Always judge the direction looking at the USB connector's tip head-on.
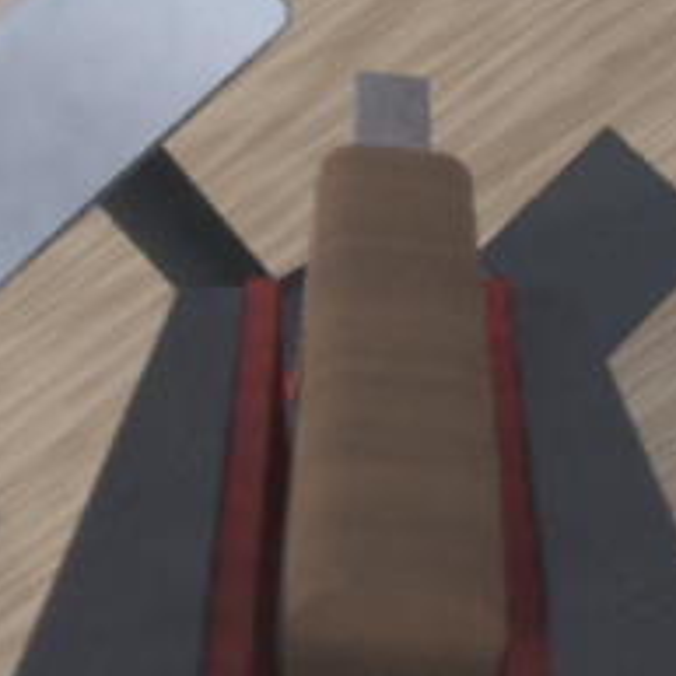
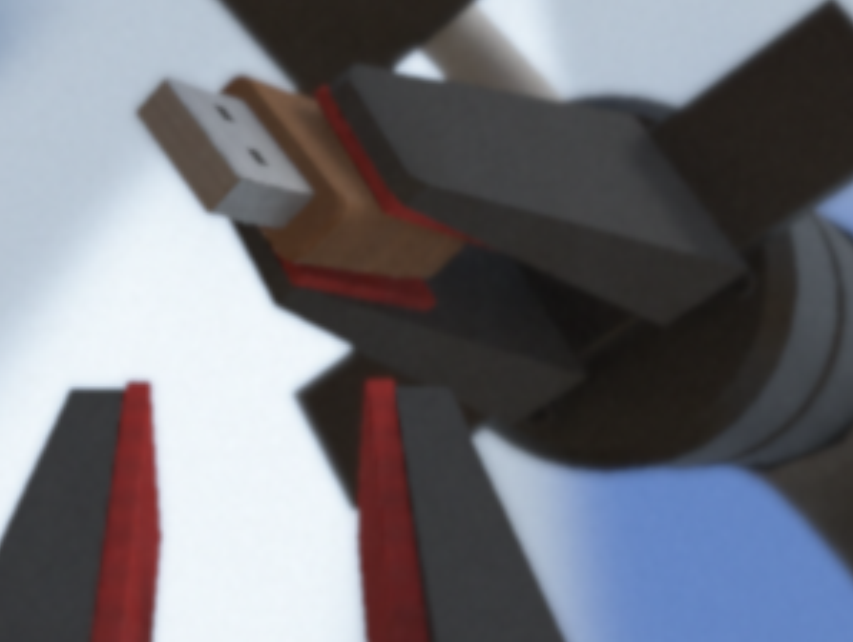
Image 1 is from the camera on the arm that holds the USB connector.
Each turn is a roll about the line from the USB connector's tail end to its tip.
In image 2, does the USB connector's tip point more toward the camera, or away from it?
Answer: toward
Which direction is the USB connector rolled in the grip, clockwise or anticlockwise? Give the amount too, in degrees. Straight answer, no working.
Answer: 7 degrees anticlockwise
